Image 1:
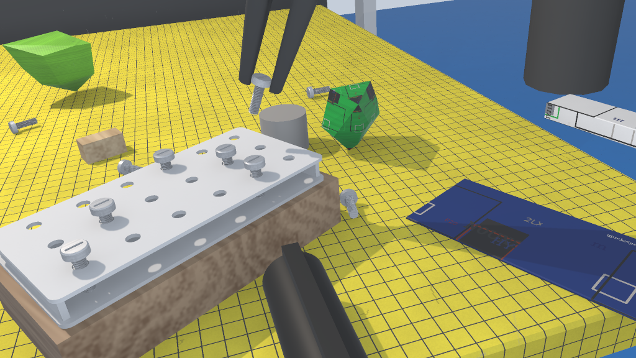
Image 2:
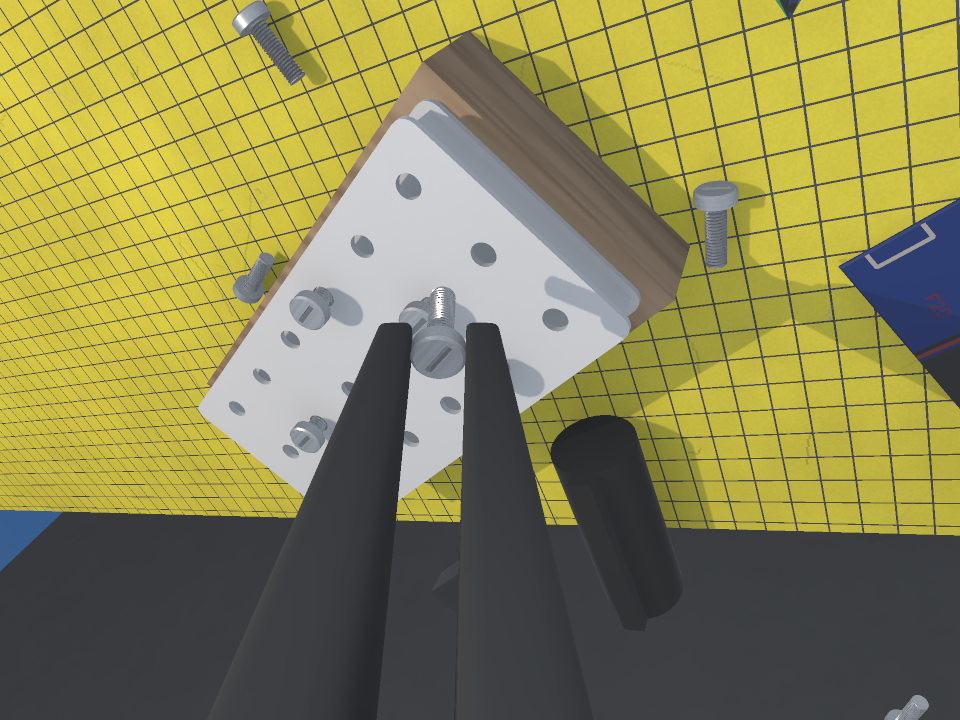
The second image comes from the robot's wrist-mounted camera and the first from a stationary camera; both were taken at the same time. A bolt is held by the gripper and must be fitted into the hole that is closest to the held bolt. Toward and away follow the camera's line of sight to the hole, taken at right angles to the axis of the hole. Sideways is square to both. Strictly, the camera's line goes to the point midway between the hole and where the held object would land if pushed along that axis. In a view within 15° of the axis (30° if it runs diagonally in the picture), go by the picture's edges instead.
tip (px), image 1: [253, 112]
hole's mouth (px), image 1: [260, 147]
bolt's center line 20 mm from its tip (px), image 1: [261, 81]
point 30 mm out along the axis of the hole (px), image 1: [254, 100]
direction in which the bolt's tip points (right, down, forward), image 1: [-0.29, 0.82, 0.49]
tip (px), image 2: [442, 296]
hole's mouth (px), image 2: [483, 254]
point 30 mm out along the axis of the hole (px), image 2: [435, 319]
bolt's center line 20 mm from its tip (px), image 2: [438, 351]
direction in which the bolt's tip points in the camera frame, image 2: [0.00, -0.63, 0.77]
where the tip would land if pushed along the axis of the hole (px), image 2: [477, 250]
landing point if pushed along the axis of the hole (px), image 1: [258, 146]

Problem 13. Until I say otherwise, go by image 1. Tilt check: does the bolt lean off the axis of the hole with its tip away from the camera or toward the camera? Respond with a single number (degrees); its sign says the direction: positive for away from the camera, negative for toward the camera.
6

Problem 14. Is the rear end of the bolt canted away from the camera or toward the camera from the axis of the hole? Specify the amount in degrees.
toward, 6°
